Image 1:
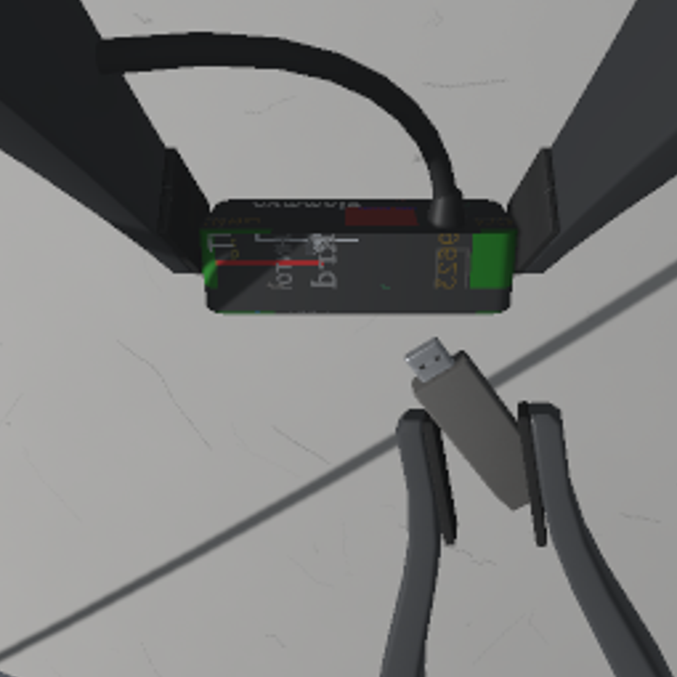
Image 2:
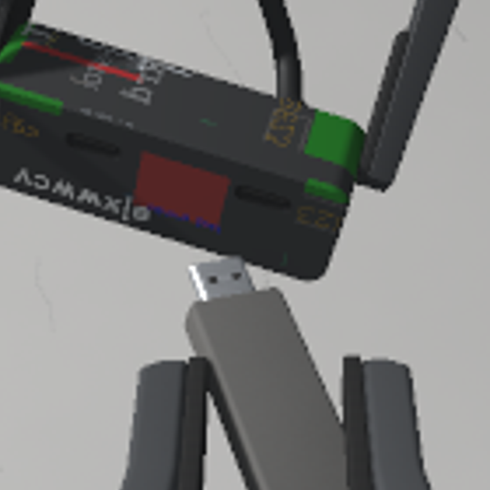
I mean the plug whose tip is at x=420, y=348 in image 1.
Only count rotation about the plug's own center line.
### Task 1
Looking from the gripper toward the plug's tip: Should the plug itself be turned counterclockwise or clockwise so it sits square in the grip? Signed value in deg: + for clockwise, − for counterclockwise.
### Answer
-14
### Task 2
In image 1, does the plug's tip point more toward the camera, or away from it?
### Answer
Toward
